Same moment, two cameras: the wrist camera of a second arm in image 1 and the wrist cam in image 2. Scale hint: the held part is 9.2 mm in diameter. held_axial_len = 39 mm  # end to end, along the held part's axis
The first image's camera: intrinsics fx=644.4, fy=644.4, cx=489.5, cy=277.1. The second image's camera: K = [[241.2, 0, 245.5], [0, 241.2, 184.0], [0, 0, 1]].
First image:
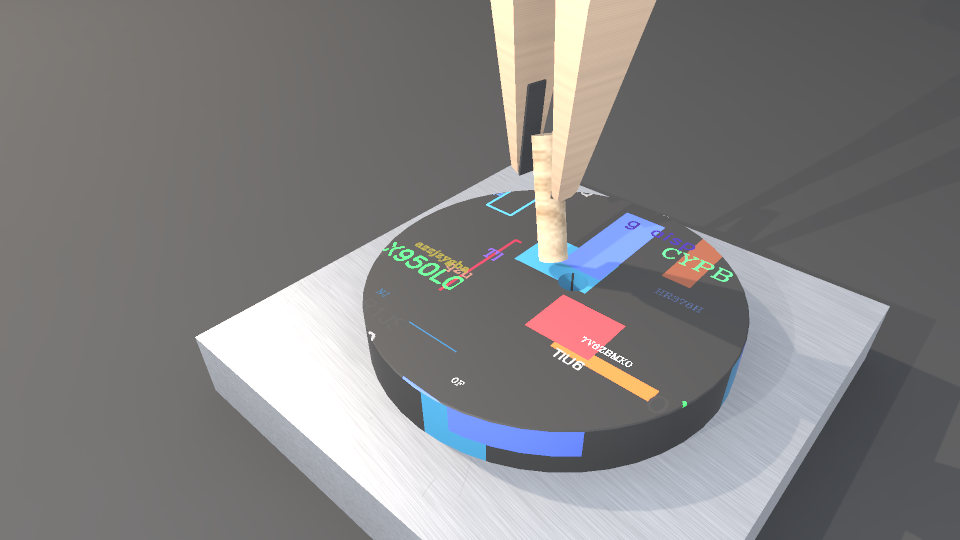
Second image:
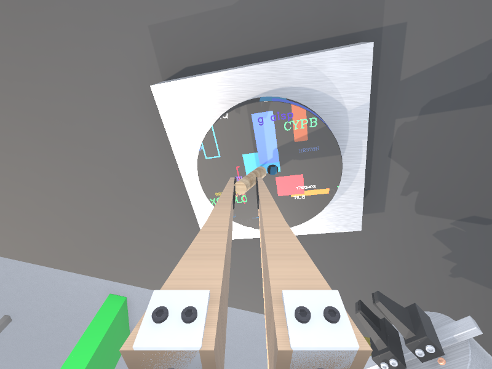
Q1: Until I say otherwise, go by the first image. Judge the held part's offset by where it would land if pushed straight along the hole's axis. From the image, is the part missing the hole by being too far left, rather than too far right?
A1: Yes
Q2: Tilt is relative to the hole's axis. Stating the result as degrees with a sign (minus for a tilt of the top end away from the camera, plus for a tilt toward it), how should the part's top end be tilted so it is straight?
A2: +20°
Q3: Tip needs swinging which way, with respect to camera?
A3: Away from the camera.
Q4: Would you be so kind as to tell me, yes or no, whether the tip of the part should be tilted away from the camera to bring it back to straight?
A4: Yes
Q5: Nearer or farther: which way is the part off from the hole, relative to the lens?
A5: Farther
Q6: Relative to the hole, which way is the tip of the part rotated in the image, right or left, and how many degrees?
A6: Right, 7 degrees
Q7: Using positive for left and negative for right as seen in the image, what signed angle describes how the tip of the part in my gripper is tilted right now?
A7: -7°
